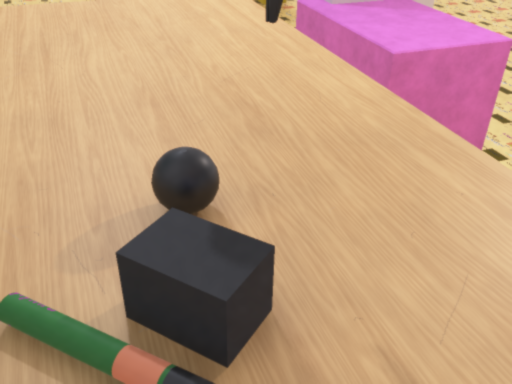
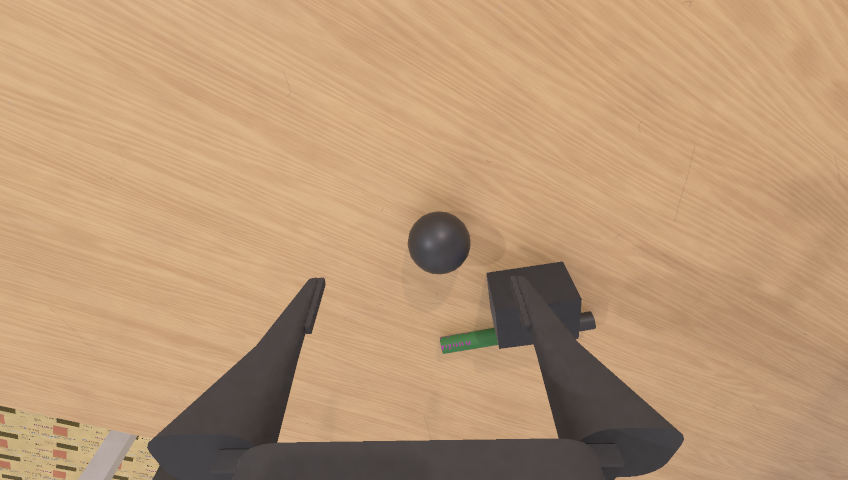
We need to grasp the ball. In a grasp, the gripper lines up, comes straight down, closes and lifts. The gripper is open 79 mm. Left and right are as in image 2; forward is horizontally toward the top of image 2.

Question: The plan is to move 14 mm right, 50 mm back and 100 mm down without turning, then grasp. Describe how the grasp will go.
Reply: It's held firmly, and lifts cleanly.

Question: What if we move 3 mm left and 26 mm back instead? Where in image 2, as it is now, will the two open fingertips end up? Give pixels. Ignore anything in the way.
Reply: (326, 323) and (495, 321)

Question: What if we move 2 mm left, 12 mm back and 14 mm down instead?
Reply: (331, 280) and (496, 278)

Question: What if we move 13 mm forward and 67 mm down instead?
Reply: (345, 182) and (488, 181)

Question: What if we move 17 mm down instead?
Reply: (332, 255) and (502, 254)

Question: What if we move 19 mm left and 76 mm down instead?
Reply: (317, 194) and (451, 194)

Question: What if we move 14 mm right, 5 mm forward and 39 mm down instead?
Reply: (366, 221) and (522, 220)

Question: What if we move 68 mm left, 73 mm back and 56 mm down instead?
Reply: (254, 308) and (375, 307)
